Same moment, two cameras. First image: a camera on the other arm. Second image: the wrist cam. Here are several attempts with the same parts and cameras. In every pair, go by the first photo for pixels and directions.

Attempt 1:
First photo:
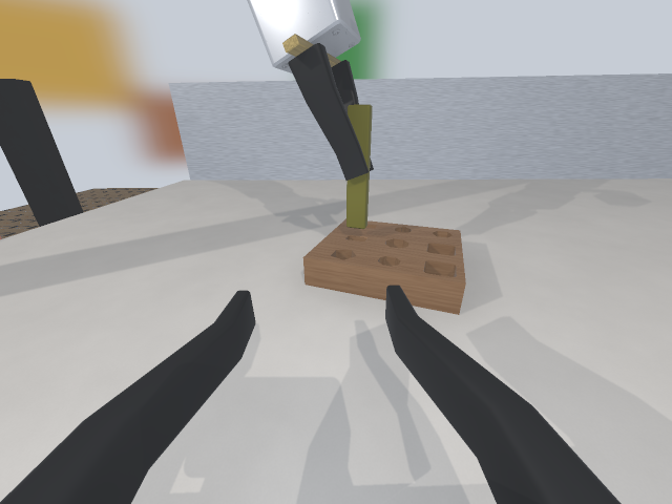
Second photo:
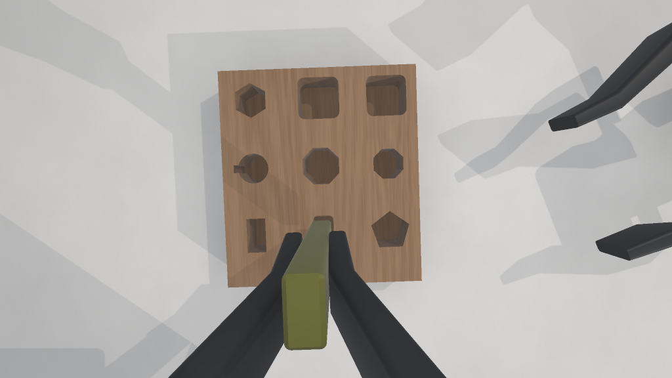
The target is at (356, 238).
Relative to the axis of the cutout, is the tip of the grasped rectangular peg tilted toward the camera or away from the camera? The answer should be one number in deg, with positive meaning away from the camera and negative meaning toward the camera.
+0.1
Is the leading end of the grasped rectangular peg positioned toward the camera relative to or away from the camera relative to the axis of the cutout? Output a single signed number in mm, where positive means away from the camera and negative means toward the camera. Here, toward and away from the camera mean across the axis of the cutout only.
+0.3
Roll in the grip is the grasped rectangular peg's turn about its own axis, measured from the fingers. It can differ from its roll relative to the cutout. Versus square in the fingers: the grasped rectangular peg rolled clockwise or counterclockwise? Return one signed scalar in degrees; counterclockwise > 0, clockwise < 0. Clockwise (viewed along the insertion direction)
0.0
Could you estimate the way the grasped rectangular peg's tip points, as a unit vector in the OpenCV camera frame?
[0.01, 0.91, 0.42]

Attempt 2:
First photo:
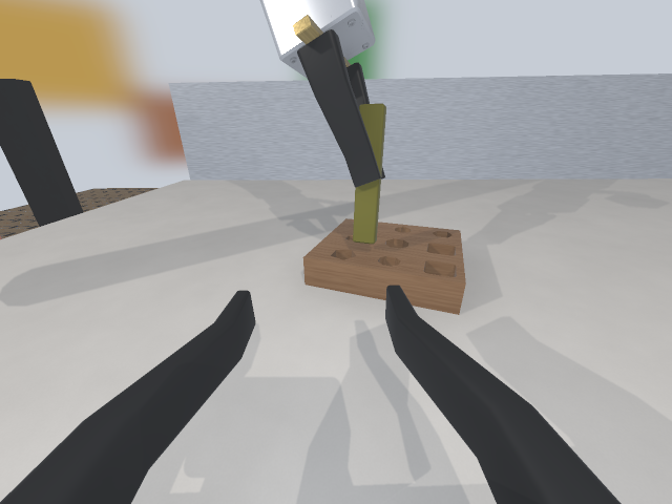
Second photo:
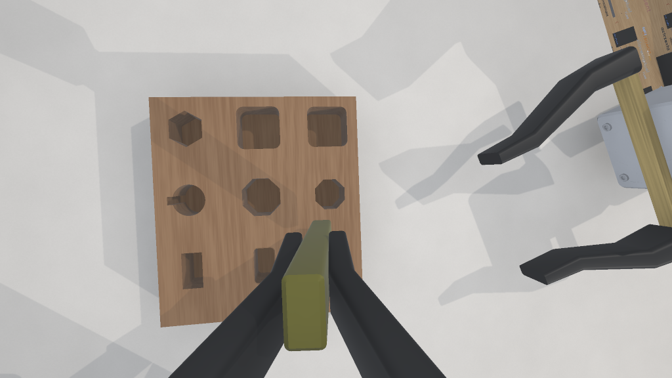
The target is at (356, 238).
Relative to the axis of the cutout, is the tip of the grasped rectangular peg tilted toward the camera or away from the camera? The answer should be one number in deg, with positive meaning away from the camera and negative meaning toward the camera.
-7.7
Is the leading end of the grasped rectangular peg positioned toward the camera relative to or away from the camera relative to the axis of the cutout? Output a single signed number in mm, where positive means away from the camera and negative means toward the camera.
-33.8
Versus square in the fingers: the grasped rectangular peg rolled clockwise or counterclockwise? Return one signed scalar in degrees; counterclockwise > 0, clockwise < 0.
0.0
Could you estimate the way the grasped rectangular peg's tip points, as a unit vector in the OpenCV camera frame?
[-0.03, 0.96, 0.29]

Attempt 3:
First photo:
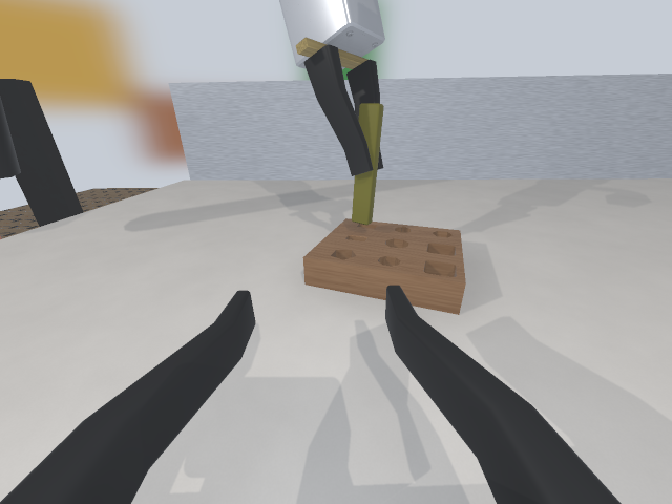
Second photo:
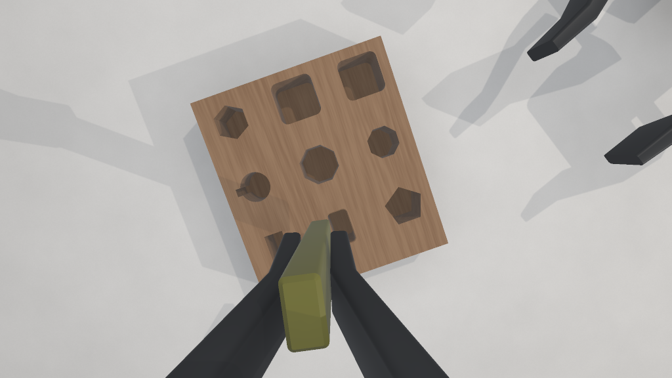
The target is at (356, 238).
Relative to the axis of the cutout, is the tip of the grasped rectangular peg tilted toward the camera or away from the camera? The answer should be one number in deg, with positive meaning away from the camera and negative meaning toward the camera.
+0.8
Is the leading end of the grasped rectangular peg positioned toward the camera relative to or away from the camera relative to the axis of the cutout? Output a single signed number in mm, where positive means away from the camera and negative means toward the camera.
+9.9
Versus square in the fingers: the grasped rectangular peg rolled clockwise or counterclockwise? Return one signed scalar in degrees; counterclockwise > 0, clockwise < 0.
+5.7
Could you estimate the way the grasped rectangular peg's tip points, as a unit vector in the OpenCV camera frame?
[-0.04, 0.90, 0.43]

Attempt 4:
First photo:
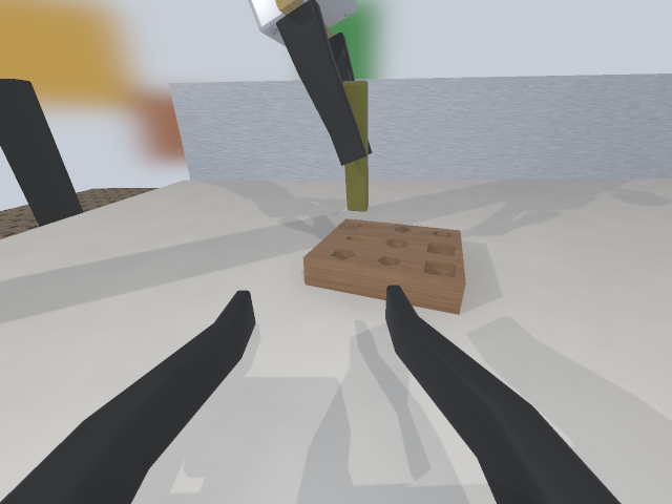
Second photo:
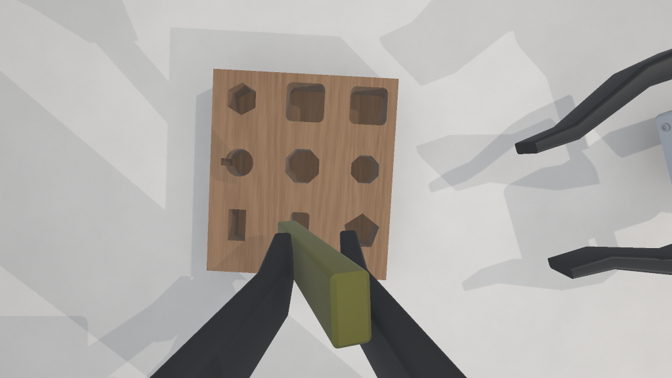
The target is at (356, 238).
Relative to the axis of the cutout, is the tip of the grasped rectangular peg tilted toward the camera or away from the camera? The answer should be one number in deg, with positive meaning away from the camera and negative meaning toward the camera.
+17.0
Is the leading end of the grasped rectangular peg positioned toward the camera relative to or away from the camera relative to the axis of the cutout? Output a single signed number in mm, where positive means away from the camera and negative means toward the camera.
+2.9
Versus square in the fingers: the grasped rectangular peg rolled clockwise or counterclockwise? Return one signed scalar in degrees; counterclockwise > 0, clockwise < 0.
+0.1
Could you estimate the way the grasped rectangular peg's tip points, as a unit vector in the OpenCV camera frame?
[0.08, 0.75, 0.66]

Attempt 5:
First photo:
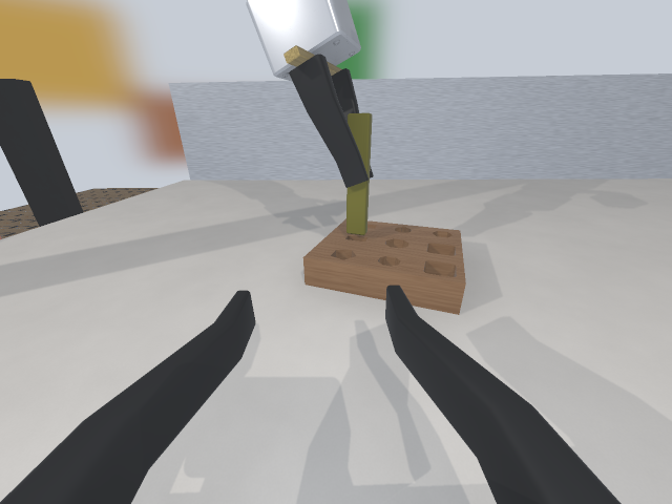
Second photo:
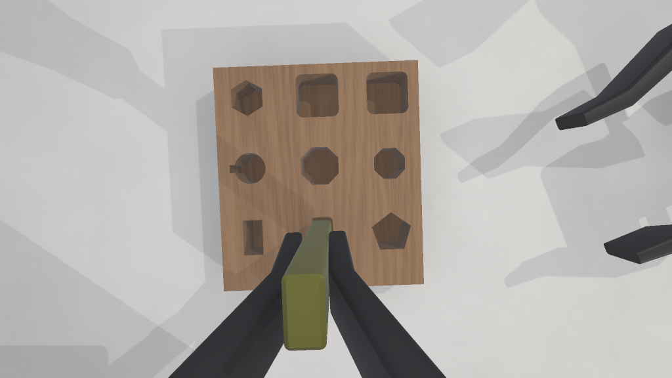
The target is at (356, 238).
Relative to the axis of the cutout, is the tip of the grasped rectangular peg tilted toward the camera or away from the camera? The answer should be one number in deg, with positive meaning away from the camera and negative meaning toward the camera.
0.0
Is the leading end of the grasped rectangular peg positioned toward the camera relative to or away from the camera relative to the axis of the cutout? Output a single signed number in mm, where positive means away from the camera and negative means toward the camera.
-0.1
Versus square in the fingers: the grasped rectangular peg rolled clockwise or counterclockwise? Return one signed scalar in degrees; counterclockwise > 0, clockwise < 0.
0.0
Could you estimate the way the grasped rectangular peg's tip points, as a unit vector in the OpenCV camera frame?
[0.01, 0.91, 0.42]

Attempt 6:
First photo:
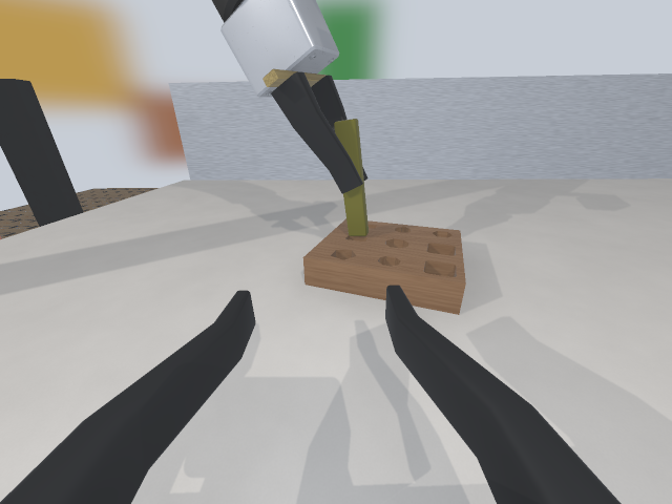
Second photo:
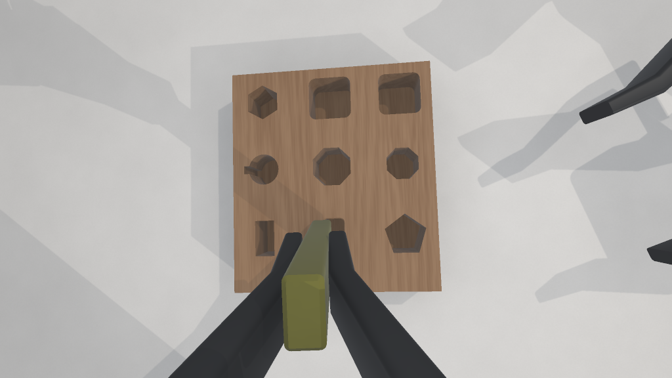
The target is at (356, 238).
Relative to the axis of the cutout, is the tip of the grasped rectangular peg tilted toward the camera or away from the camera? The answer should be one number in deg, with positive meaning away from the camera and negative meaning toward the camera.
+3.7
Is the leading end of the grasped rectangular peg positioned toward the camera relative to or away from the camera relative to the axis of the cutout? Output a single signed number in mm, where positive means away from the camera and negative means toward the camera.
+5.6
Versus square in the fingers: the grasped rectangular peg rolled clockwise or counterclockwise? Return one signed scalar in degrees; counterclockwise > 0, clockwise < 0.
0.0
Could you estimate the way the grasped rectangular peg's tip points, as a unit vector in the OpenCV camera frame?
[0.14, 0.88, 0.46]
